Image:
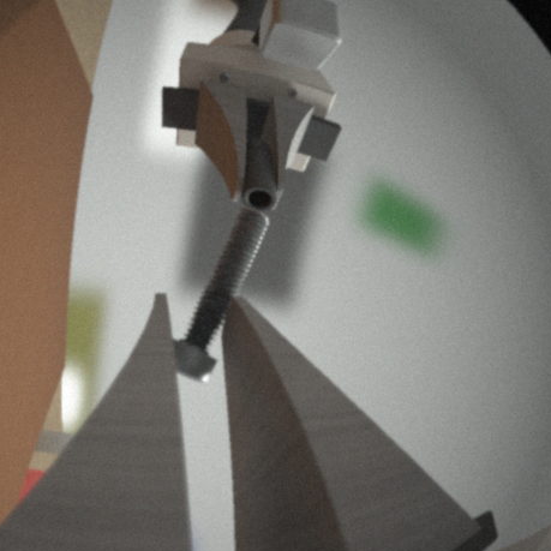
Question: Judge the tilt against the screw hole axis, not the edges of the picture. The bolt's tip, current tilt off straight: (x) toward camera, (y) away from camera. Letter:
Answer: x

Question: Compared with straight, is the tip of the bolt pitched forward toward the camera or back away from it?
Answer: The tip is pitched forward toward the camera.

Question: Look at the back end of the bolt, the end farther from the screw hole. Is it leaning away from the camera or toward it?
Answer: Away

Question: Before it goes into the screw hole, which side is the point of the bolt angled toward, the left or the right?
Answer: It's angled toward the right.

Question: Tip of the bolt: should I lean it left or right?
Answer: Left.

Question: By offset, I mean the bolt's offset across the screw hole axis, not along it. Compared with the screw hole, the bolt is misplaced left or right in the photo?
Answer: Left

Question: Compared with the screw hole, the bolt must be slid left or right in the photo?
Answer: Right

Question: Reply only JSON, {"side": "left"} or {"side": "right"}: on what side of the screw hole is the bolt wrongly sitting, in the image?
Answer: {"side": "left"}

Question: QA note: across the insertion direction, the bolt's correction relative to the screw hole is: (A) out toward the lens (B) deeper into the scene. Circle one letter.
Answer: B
